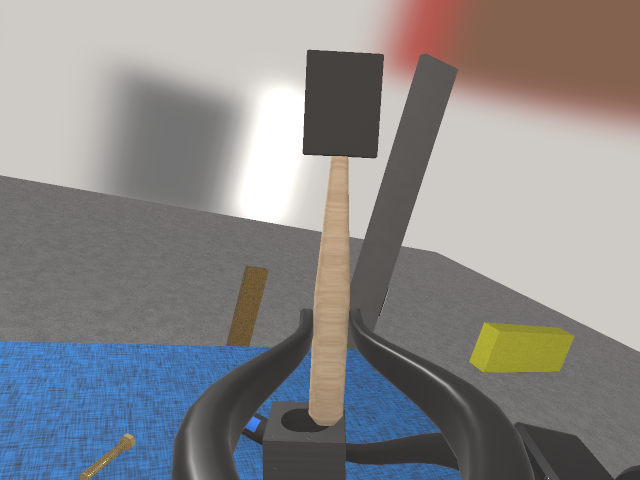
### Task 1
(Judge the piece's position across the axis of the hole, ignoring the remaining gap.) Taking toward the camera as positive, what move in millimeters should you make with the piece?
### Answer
-2.0 mm

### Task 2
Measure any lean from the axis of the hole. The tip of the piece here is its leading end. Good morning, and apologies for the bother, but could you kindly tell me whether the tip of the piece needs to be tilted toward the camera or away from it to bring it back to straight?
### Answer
Away

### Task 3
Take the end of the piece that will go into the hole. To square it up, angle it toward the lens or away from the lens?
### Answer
Away from the lens

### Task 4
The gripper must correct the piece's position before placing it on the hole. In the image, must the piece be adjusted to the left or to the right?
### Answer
To the left

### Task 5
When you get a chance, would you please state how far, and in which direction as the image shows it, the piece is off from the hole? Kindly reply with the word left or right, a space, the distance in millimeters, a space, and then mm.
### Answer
right 8.4 mm

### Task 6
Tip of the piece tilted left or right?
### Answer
Left

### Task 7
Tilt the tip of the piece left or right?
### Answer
Right

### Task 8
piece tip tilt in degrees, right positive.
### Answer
-2.4
